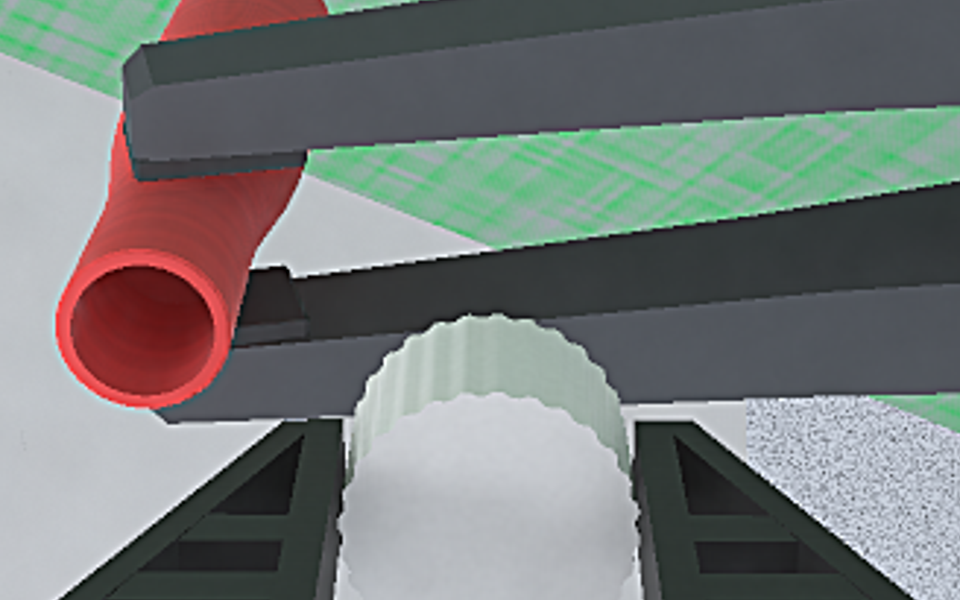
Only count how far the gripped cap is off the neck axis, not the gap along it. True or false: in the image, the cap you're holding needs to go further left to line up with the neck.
True
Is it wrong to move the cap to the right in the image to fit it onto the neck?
Yes
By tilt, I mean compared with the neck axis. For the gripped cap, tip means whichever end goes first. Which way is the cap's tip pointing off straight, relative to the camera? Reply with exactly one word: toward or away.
away
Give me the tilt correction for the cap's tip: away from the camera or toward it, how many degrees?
Toward the camera, 3°
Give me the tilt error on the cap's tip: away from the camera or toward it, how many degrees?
Away from the camera, 3°
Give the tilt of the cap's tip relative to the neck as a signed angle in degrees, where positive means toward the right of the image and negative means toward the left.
+2°
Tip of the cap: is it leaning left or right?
Right.
